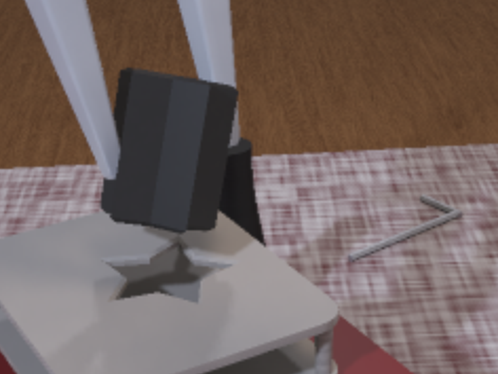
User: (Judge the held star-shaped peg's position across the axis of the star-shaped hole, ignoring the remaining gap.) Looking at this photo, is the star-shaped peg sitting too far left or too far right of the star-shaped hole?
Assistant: It's sitting too far left.
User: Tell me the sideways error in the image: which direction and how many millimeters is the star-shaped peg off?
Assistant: Left, 2 mm
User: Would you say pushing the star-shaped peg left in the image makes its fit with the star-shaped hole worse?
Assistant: Yes
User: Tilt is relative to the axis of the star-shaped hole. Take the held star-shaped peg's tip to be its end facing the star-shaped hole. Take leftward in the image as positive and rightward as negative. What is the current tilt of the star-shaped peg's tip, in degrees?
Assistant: 14°
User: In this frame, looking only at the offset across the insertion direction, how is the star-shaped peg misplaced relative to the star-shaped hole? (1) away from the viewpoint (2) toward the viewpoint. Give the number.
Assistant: 1
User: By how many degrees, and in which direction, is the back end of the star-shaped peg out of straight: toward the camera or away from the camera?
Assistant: 19°, away from the camera
